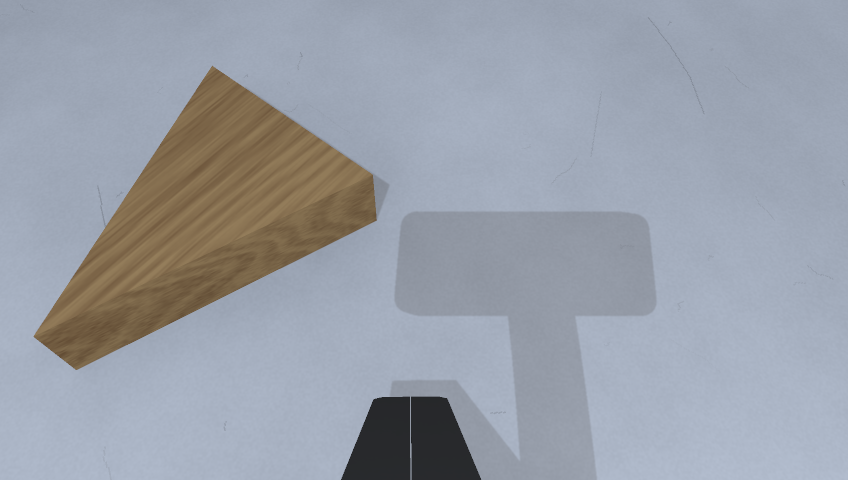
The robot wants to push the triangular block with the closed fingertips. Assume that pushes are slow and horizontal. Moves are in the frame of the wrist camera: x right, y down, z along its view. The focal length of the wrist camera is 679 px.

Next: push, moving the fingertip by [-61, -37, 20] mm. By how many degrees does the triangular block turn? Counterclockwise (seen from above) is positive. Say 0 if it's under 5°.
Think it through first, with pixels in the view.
The push goes from [410, 406] to [140, 218].
In the view, it goes mostly left.
The center of mass is at [224, 205]. Projected to the push's height, it's at [218, 192].
The push's line passes below the center of mass.
Pushing left, below the center of mass, turns it clockwise.
Answer: -35

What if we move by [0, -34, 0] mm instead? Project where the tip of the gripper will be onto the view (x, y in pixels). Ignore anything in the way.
[410, 229]

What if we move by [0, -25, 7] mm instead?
[411, 276]
